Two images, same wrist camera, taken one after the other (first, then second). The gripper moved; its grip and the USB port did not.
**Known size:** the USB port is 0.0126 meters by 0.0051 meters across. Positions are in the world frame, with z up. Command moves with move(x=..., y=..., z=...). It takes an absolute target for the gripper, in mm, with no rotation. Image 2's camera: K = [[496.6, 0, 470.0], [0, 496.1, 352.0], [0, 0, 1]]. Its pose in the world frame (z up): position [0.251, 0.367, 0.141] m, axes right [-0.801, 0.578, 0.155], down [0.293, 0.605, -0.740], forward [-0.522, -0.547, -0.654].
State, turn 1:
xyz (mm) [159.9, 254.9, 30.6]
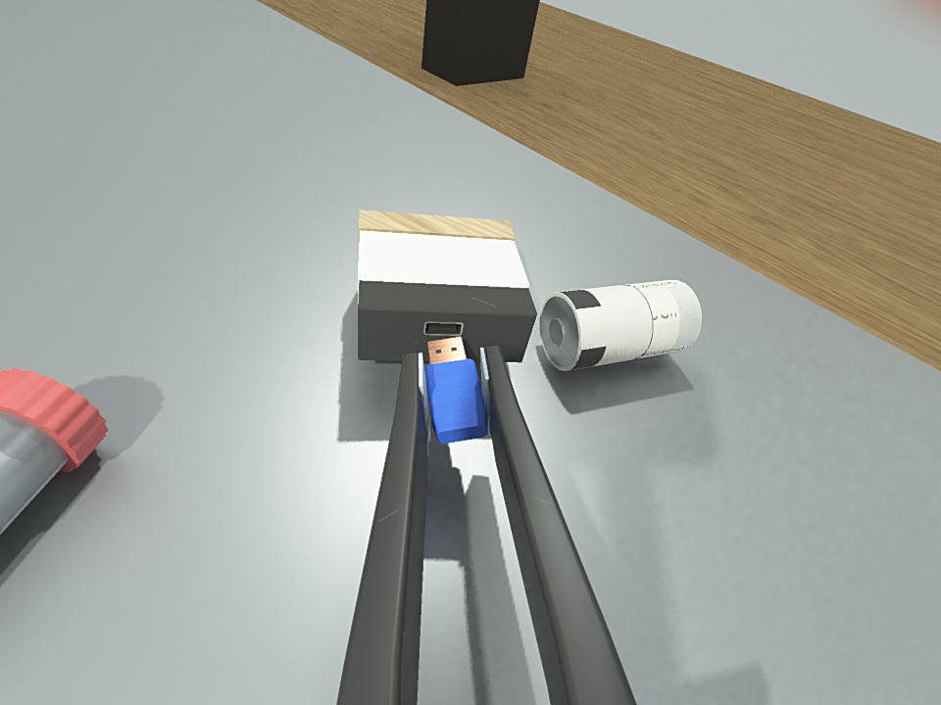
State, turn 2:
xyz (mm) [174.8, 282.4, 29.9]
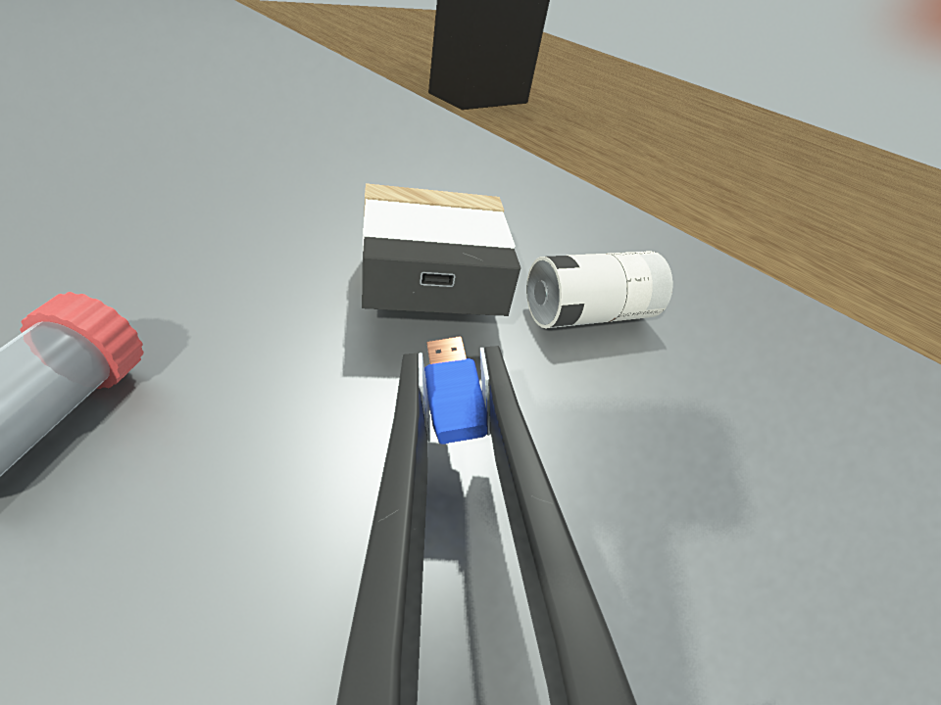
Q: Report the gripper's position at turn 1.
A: [159.9, 254.9, 30.6]

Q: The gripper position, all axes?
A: [174.8, 282.4, 29.9]
